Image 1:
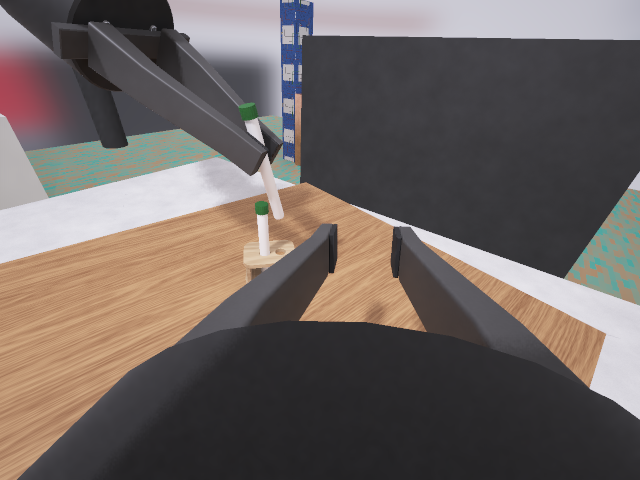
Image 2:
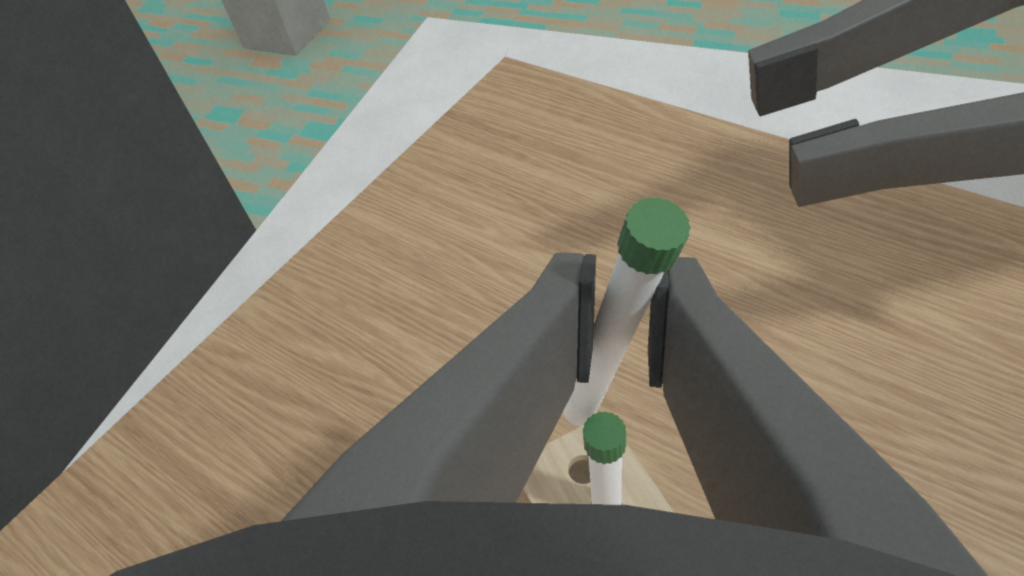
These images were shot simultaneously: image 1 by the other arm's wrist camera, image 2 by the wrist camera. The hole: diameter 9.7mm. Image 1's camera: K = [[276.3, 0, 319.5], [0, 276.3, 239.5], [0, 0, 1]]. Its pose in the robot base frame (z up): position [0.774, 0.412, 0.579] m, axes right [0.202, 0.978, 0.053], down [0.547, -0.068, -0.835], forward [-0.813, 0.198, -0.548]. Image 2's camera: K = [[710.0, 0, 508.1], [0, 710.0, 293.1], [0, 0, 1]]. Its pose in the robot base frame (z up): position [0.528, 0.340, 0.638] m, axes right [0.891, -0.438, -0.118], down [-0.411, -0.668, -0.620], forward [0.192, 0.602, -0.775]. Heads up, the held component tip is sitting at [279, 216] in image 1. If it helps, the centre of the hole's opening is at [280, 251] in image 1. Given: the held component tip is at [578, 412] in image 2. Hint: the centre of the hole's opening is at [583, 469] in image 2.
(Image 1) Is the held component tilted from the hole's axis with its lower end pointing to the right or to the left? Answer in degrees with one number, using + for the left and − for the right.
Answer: -12

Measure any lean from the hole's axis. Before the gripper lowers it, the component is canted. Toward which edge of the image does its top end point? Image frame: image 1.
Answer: Left

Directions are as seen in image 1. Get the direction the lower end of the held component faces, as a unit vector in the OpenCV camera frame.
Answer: [0.14, 0.74, 0.65]

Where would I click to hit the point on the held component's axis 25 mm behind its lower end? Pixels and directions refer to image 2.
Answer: [594, 375]

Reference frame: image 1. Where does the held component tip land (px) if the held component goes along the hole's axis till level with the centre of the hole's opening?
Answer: [280, 251]

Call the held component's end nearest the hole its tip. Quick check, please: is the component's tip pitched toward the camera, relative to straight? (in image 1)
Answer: No

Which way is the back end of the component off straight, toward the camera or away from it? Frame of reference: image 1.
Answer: Toward the camera, by 6°.

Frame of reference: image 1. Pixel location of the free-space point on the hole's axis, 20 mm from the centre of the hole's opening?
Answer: [279, 233]

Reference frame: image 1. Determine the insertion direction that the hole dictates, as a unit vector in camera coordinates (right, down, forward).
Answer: [-0.05, 0.83, 0.55]

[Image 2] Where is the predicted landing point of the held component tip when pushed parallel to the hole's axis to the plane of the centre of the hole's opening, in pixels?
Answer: [583, 469]

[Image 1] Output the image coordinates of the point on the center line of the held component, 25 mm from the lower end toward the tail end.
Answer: [271, 190]

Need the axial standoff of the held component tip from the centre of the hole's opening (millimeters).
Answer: 36.2 mm

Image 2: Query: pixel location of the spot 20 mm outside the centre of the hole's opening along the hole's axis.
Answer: [580, 439]

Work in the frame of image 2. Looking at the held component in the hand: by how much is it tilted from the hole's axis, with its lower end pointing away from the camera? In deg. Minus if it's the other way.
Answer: 9

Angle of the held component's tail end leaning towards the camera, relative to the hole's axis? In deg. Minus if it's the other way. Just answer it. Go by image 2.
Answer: 9
